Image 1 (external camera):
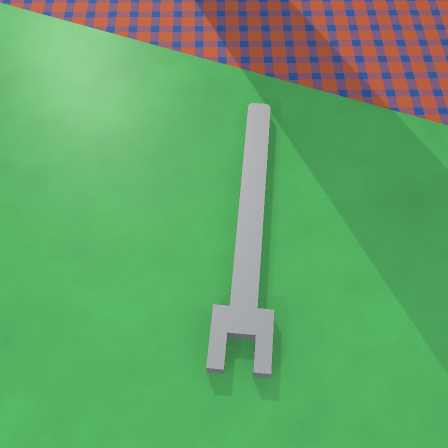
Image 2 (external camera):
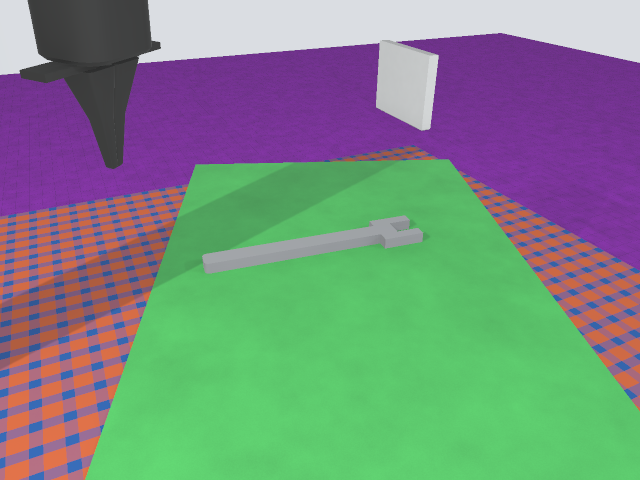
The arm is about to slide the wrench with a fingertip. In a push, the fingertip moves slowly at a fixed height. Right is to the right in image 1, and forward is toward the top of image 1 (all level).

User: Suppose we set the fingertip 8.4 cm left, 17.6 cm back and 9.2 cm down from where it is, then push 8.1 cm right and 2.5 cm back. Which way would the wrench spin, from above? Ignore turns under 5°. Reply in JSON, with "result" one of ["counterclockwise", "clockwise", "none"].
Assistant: {"result": "counterclockwise"}
